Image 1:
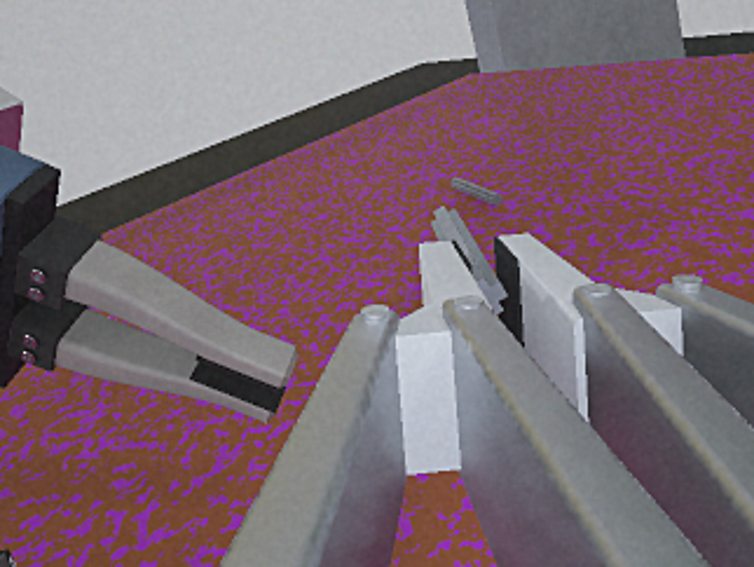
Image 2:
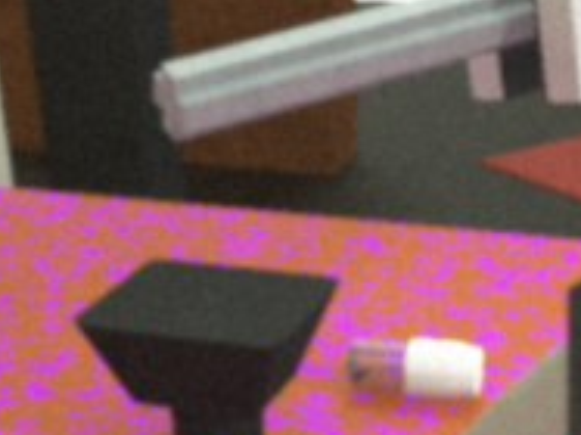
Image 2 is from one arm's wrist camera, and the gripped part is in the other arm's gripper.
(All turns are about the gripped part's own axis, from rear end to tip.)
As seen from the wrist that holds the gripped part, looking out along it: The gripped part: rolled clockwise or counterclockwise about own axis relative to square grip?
counterclockwise
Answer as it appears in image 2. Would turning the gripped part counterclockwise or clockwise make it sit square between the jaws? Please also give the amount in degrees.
counterclockwise, 27 deg
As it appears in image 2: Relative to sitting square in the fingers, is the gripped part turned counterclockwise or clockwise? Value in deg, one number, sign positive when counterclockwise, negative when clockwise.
-27
